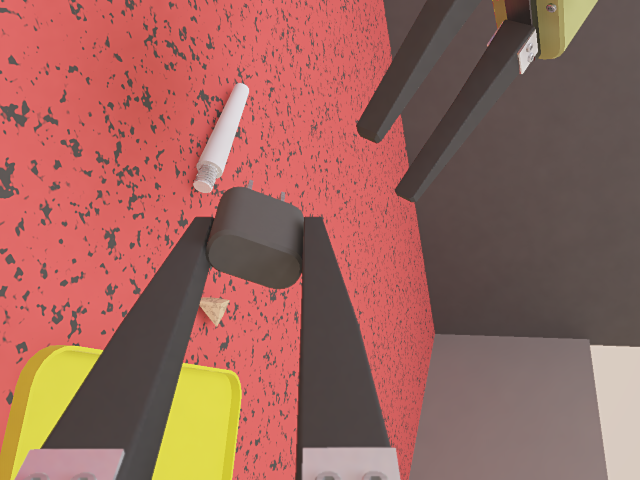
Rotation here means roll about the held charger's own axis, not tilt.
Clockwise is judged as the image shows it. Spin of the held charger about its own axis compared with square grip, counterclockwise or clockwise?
clockwise

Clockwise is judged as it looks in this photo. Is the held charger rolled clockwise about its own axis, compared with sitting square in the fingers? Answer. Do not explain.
yes

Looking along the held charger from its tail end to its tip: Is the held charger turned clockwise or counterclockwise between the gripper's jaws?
clockwise

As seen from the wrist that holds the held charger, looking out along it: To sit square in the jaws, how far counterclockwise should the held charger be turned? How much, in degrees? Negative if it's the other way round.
23

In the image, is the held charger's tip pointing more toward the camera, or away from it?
away
